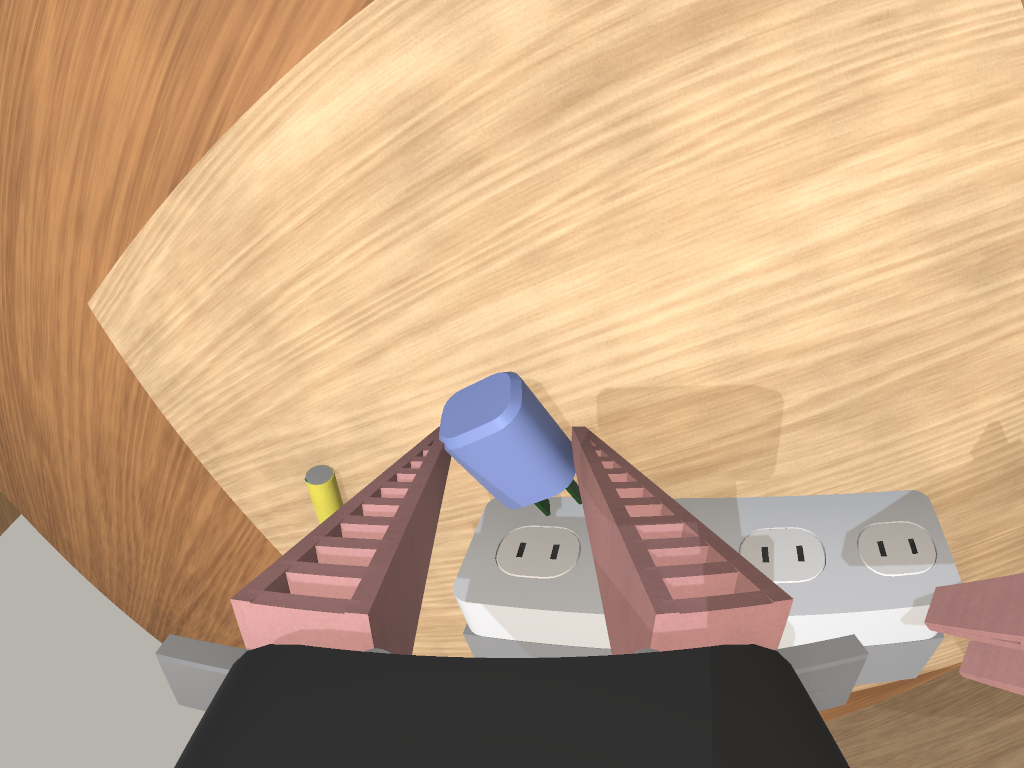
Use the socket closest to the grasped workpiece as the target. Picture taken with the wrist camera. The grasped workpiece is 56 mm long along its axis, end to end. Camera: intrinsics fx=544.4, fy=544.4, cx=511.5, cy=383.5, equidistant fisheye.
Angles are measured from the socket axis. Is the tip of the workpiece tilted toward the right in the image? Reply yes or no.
yes
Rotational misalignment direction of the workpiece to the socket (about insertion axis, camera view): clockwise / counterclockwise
counterclockwise
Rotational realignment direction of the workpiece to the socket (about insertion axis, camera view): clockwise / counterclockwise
clockwise
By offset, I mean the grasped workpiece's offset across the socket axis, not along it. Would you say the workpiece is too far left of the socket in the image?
No
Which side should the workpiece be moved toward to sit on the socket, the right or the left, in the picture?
left
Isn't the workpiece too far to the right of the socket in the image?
Yes
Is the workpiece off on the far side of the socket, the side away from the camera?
Yes
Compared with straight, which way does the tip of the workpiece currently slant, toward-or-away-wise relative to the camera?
Away from the camera
